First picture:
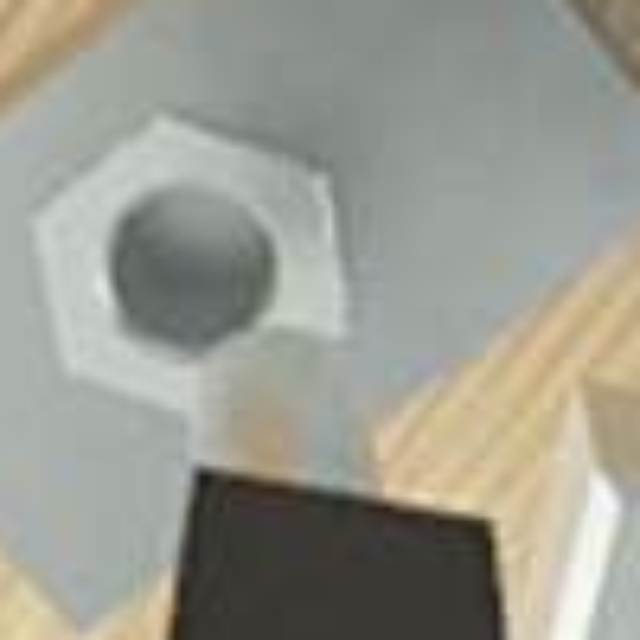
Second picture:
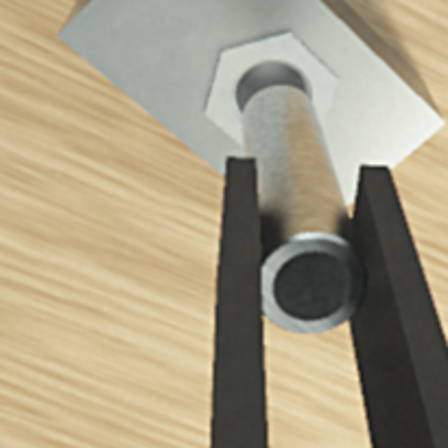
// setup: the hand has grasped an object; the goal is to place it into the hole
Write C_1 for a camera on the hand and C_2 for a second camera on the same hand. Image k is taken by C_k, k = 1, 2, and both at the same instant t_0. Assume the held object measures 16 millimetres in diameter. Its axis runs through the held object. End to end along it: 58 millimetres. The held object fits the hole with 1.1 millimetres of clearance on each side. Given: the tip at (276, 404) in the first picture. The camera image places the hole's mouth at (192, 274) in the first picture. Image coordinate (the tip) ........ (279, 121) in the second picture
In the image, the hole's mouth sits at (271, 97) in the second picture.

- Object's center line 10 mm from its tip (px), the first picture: (283, 452)
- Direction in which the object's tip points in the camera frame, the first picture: [-0.11, -0.37, 0.92]
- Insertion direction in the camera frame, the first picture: [-0.01, -0.34, 0.94]
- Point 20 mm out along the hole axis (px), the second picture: (275, 137)
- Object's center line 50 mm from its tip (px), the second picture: (305, 254)
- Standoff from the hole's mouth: 30.7 mm
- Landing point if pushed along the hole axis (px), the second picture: (273, 60)
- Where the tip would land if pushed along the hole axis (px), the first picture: (286, 287)
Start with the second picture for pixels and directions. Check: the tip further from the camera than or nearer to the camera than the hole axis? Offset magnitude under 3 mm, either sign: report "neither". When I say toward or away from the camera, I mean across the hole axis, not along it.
Nearer
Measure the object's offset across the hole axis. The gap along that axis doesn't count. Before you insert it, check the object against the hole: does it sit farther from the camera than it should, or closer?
Closer
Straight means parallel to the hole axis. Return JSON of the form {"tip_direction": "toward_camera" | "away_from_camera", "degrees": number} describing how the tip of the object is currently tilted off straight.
{"tip_direction": "away_from_camera", "degrees": 6}
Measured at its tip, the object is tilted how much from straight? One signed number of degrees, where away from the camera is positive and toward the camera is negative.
+6°
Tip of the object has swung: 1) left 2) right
1
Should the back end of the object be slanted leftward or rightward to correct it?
It should be slanted leftward.
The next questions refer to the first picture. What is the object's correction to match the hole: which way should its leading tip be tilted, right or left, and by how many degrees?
Right, 6 degrees
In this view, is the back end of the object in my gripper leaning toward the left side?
No
